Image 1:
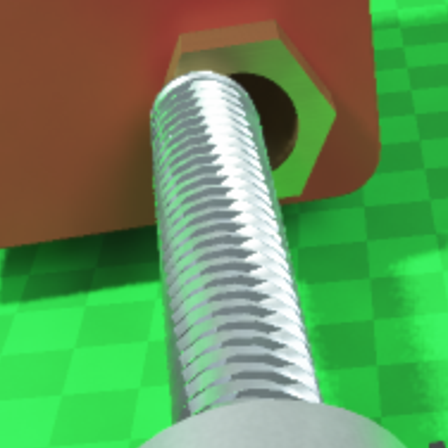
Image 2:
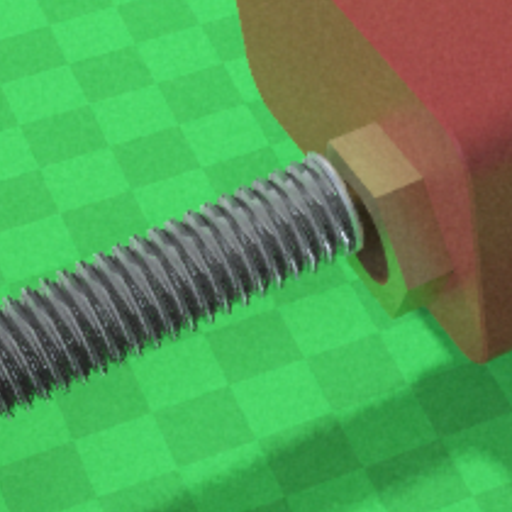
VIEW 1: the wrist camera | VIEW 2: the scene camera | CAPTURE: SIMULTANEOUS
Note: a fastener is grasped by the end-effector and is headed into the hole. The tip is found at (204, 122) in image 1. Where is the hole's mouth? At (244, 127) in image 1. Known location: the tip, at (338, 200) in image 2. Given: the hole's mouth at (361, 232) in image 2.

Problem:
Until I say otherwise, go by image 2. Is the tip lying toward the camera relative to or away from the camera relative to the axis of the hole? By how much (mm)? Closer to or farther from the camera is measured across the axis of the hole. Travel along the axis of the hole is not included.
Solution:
Away, 3.2 mm

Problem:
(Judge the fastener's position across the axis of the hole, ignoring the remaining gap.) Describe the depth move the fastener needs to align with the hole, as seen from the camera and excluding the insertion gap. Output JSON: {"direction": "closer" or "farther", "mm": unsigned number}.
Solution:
{"direction": "closer", "mm": 3.2}

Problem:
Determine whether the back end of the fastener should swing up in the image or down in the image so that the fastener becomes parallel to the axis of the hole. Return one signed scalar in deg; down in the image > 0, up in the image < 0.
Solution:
-3

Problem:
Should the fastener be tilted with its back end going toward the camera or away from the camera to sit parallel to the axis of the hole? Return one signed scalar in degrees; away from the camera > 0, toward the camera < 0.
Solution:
0

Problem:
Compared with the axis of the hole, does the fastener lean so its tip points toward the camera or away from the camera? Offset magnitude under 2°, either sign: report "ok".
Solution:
ok
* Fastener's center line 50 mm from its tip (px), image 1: (227, 274)
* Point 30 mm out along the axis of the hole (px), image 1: (255, 206)
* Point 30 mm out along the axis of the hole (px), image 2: (206, 298)
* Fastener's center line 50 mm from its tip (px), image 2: (81, 323)
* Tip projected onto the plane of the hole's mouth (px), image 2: (341, 199)
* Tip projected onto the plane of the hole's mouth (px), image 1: (204, 120)

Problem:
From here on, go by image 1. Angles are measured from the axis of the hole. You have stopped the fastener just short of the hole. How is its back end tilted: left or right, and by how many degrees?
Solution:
Right, 2°
